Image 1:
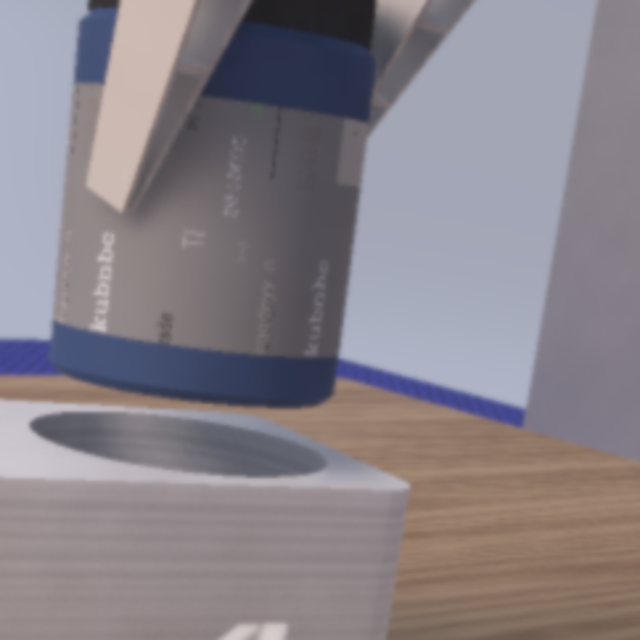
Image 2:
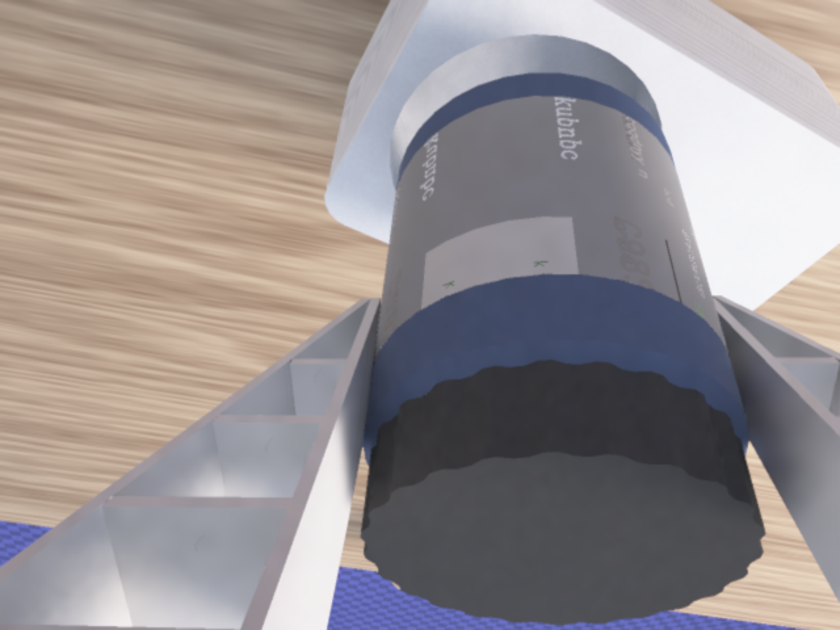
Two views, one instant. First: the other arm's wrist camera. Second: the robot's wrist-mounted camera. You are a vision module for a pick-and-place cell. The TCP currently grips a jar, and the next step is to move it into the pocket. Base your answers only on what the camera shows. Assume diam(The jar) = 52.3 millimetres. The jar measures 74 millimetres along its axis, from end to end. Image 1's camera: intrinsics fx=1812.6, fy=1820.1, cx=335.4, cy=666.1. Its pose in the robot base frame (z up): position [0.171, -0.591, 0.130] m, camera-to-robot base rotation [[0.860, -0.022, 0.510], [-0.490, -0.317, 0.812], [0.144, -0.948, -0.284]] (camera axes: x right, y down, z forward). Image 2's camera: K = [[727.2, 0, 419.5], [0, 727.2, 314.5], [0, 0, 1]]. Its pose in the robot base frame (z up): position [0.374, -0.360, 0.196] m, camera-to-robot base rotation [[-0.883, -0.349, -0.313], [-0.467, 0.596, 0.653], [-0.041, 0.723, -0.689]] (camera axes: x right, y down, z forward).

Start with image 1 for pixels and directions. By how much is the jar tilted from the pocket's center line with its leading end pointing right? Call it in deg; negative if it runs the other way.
1
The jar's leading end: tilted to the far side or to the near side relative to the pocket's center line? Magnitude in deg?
2° to the near side
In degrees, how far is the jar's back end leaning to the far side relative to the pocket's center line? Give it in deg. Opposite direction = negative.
2
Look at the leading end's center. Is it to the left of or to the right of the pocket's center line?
Right
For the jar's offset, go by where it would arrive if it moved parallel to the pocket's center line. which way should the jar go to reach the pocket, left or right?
left
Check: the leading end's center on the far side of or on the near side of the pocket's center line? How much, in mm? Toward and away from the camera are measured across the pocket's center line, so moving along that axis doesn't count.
2 mm to the near side
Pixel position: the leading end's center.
[191, 385]
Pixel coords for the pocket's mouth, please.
[179, 442]
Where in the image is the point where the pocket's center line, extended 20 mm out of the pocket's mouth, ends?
[192, 334]
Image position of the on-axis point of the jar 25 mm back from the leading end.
[206, 246]
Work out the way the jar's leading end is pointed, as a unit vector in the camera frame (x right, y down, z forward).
[-0.13, 0.96, 0.25]
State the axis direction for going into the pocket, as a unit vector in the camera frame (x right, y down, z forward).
[-0.14, 0.95, 0.28]
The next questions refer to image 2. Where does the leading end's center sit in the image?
[531, 190]
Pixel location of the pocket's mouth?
[523, 164]
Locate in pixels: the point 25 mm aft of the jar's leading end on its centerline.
[537, 281]
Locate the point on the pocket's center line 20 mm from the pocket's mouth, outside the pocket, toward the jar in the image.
[529, 226]
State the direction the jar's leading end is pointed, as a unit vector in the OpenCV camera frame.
[0.06, -0.74, 0.67]
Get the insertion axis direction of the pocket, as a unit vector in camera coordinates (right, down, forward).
[0.04, -0.72, 0.69]
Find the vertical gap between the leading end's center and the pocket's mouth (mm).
11
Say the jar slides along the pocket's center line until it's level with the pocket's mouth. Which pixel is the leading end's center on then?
[528, 157]
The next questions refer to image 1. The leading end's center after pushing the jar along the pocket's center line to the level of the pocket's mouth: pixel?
[184, 444]
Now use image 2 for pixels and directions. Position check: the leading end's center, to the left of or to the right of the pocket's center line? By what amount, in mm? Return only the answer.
1 mm right
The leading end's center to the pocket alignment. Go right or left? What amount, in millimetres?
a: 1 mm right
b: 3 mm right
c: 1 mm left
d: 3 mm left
c
